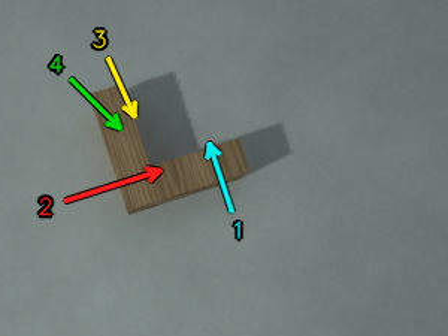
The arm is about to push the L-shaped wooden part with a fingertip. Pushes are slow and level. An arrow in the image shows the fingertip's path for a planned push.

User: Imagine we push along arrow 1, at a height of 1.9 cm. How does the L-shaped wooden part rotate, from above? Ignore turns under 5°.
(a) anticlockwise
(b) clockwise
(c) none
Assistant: a
